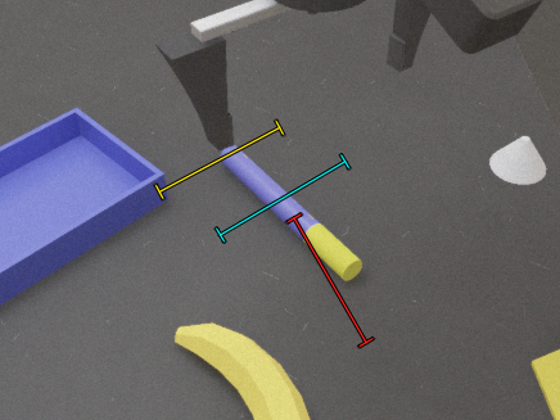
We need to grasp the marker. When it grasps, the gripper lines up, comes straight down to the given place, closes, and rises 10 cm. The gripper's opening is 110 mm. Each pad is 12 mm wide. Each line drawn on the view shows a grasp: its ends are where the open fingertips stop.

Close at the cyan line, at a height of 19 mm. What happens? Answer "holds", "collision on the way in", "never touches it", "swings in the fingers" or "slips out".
never touches it
